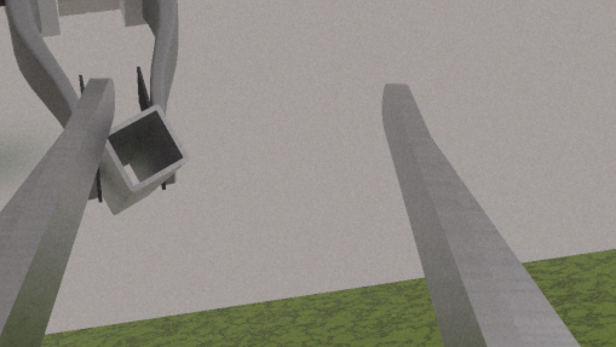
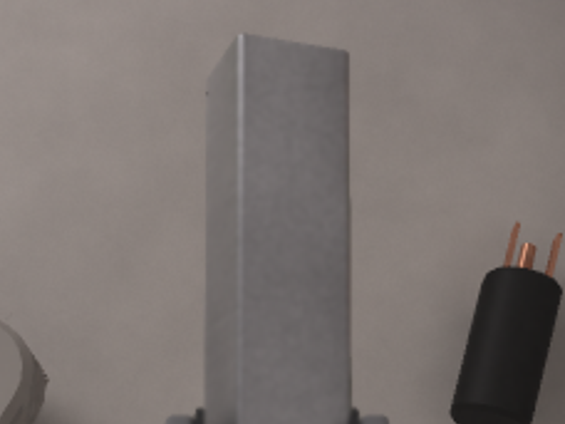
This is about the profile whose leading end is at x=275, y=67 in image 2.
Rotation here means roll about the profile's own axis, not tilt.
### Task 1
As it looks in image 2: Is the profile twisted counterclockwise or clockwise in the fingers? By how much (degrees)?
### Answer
Clockwise, 20°
